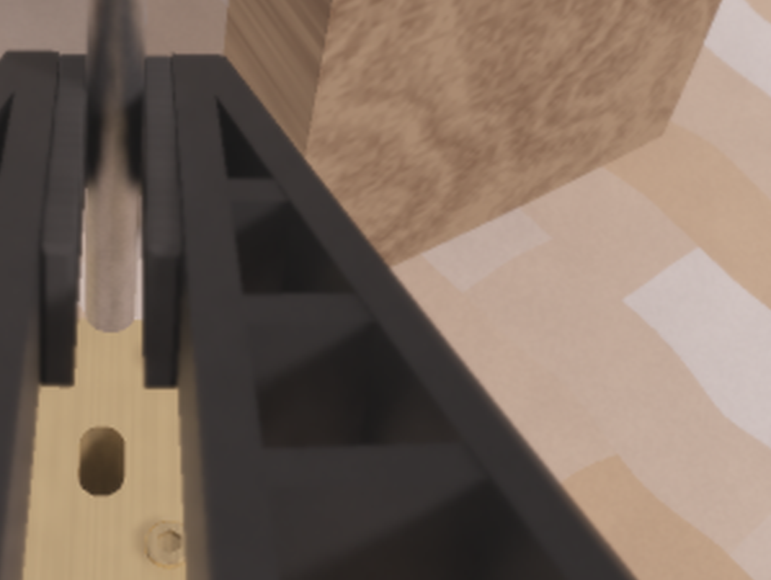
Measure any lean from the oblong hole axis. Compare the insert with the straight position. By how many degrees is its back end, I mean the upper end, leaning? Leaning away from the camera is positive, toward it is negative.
+10°
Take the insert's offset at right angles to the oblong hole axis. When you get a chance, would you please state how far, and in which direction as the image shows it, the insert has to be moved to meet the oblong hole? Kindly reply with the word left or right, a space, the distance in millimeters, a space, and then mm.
left 1 mm
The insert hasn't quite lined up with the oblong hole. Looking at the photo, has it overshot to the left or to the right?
It has overshot to the right.
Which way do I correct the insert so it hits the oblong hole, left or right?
left
